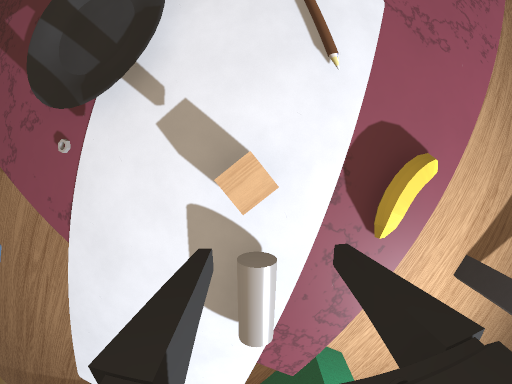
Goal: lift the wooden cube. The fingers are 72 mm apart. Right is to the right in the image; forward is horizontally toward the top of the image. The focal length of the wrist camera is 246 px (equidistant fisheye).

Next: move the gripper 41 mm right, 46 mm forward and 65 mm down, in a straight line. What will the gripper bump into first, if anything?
The wooden cube

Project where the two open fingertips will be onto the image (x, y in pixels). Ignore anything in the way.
[273, 172] and [356, 171]

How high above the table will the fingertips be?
11 mm

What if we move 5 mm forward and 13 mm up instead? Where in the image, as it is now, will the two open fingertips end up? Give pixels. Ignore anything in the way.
[209, 260] and [341, 255]

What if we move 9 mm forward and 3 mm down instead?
[212, 242] and [333, 238]

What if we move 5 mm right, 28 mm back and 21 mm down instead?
[226, 283] and [326, 278]

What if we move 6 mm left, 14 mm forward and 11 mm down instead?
[204, 230] and [320, 227]

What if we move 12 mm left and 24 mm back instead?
[195, 292] and [310, 289]

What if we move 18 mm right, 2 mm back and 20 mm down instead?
[243, 249] and [347, 244]

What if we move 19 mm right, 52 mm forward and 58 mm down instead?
[246, 165] and [335, 165]

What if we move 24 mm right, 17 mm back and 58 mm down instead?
[253, 249] and [337, 245]
